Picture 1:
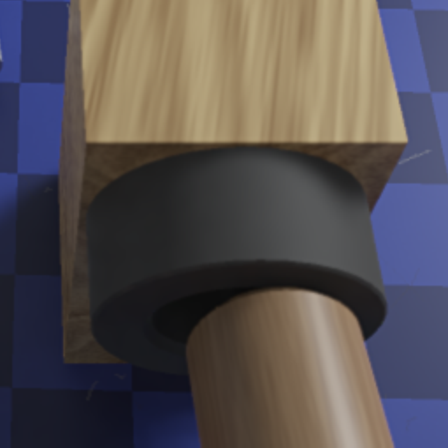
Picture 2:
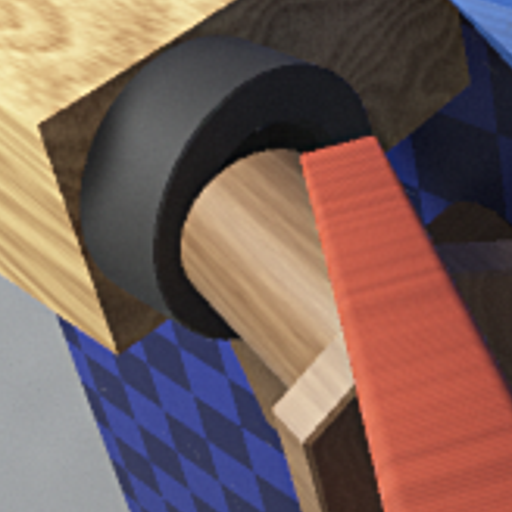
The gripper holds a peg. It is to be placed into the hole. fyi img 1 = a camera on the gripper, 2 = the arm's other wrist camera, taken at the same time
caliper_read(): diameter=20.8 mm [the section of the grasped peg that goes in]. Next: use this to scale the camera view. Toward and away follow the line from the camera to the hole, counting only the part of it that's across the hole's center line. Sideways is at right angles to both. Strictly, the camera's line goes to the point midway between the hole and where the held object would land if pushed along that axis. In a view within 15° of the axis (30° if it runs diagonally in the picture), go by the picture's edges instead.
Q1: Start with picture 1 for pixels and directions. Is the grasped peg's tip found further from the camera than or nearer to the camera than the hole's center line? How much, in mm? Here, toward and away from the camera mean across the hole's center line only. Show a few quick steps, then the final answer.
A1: Picture 1: tip at [269, 331], hole at [237, 325]
Picture 2: tip at [252, 220], hole at [273, 206]
Let g be the gap along the axis, d the offset away from picture 1's camera, and s the offset to the right in picture 1
s ≈ 3.9 mm
In picture 1 it looks 0.9 mm out along the axis: 0.93 g + 0.37 d = 0.9
In picture 2 it looks 2.6 mm across the axis (down is positive): -0.9 d - 0.43 s = 2.6
Solving: g = 2.9 mm, d = -4.8 mm
Answer: 4.8 mm nearer
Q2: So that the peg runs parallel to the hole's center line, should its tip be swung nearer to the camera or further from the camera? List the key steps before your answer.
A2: If it were straight, the peg would be seen about 69° from end-on
It's seen about 55° from end-on
Its rear end leans 69 - 55 = 14° nearer to the camera, so its tip points further from the camera
Answer: Nearer
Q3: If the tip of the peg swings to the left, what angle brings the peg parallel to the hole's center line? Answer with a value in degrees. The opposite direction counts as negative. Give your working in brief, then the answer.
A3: Tip at [269, 331]
10 mm back along its center line: [285, 404]
If it were straight, that would be at [280, 414]
The difference has a component of 5.9 px to the right
At about 8.79 px/mm, that's 5.9 / 8.79 = 0.7 mm
Its rear end leans asin(0.7 / 10) = 4° that way, so its tip points to the left
Answer: -4
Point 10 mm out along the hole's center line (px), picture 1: [246, 405]
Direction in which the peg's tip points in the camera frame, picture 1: [-0.02, -0.62, 0.78]
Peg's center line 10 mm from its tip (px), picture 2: [293, 259]
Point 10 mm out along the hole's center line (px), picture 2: [330, 233]
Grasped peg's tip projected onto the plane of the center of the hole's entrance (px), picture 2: [236, 213]
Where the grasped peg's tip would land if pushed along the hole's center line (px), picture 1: [266, 308]
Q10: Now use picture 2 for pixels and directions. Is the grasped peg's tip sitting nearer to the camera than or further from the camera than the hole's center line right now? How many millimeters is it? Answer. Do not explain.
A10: 5.5 mm nearer
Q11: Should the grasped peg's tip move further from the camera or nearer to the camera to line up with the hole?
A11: Further
